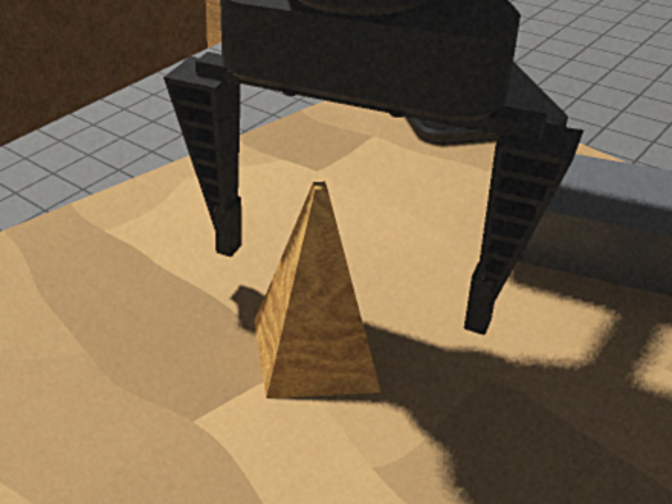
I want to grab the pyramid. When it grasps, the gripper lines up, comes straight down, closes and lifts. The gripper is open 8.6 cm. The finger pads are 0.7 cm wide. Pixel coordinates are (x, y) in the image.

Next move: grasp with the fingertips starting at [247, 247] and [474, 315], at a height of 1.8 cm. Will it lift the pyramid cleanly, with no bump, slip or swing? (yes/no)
no
